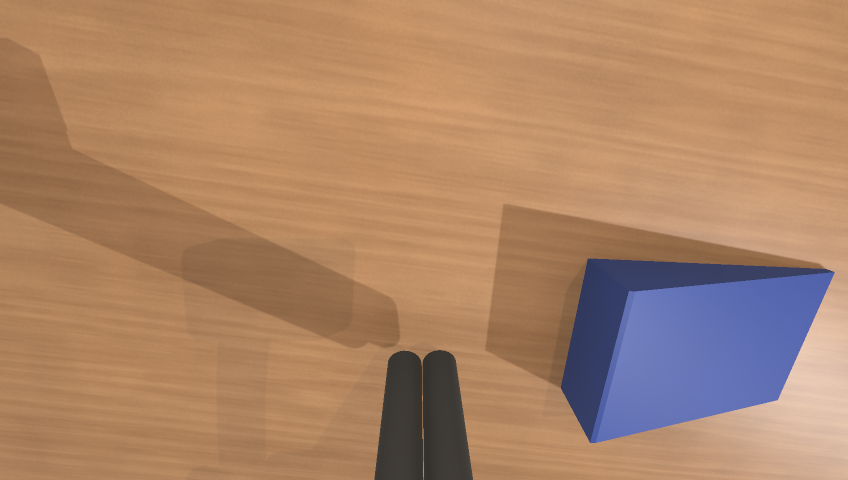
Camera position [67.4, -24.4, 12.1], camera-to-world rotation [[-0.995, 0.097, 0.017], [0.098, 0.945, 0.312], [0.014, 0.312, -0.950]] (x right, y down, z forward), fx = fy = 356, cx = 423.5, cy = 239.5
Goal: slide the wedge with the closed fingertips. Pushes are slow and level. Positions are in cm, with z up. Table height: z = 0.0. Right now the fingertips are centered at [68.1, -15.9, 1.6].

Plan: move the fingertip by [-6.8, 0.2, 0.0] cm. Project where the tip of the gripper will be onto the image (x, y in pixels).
[613, 362]

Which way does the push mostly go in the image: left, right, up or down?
right

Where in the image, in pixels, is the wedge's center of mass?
[672, 344]

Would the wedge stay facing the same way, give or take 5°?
Yes.
